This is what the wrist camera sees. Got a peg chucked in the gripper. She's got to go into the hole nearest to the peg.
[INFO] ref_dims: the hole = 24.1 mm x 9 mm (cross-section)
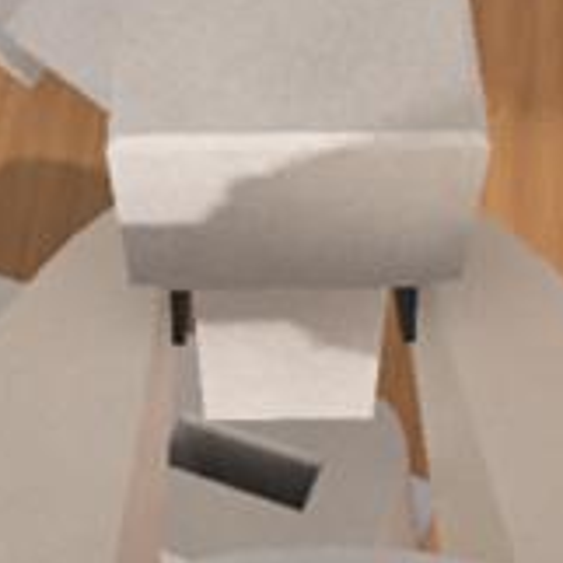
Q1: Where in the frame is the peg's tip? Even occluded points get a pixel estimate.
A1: (287, 393)
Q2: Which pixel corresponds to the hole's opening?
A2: (240, 460)
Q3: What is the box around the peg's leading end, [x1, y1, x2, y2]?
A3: [212, 371, 363, 415]
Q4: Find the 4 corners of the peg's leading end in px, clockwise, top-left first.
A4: (213, 373), (360, 371), (363, 414), (212, 415)
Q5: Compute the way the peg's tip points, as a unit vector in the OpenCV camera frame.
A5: [0.01, 0.61, 0.79]
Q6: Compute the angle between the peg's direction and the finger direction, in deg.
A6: 64
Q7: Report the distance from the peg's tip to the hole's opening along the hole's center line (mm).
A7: 10
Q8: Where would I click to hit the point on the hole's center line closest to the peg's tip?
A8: (228, 428)
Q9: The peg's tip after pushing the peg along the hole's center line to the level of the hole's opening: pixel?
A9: (296, 426)
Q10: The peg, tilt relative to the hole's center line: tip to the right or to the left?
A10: left
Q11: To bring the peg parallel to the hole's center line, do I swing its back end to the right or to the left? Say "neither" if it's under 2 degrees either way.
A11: left
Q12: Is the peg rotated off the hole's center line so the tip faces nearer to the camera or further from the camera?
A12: further
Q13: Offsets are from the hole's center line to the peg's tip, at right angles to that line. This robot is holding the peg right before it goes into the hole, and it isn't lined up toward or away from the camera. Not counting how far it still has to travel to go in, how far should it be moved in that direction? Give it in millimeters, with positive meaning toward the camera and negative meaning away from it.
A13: +2 mm
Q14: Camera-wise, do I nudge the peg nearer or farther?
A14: nearer
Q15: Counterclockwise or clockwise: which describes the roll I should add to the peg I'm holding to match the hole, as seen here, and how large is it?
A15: Clockwise, 24°.
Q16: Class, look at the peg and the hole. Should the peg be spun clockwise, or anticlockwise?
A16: clockwise
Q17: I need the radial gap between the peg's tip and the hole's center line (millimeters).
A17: 10
